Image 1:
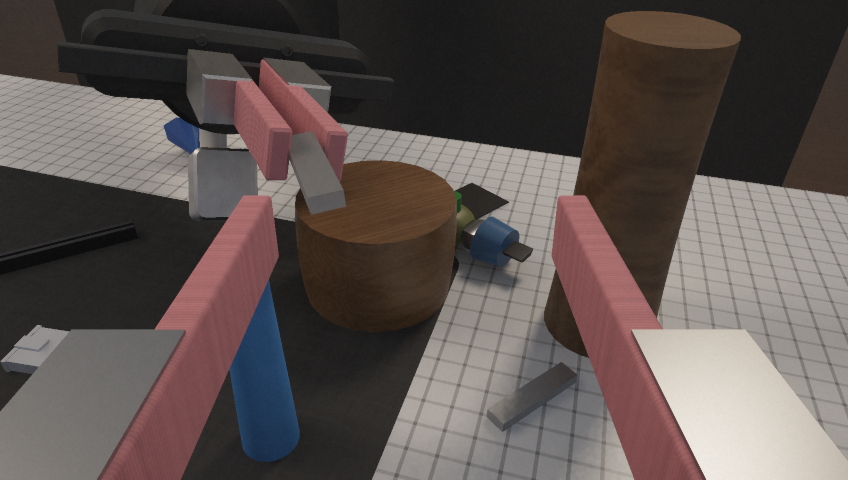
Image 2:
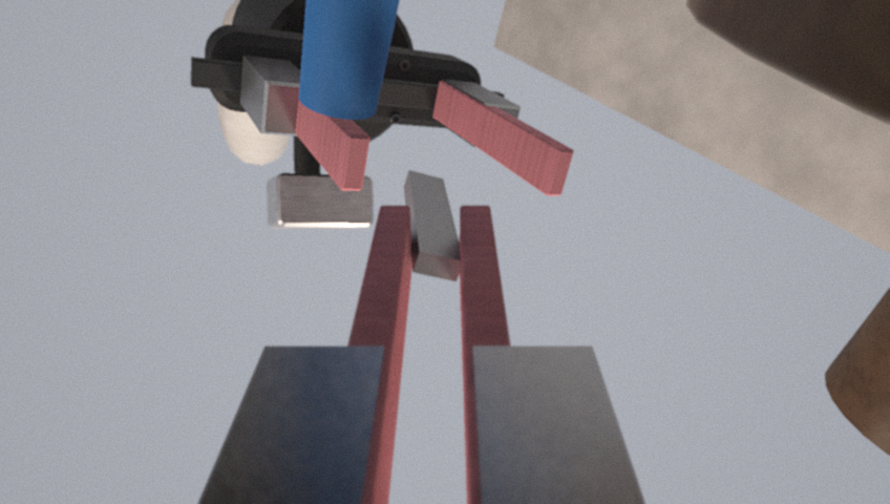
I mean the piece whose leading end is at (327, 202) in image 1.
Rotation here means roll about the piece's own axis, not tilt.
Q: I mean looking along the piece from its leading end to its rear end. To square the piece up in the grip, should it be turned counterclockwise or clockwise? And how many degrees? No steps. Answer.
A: 17.5° clockwise
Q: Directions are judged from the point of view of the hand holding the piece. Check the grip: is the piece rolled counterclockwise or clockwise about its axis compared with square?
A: Clockwise
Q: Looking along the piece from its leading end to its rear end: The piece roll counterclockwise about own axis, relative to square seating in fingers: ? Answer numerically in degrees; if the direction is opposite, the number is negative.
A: 17.5
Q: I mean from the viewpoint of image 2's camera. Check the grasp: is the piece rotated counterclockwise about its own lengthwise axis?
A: No
